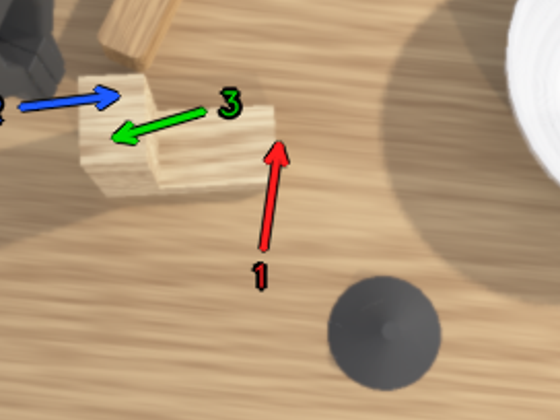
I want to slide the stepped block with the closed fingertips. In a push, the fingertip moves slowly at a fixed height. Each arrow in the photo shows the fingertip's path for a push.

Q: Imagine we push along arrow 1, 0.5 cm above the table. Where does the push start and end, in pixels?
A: From (263, 248) to (278, 145)

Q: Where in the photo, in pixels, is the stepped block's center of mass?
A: (154, 143)

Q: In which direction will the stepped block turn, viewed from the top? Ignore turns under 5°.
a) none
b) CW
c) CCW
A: c
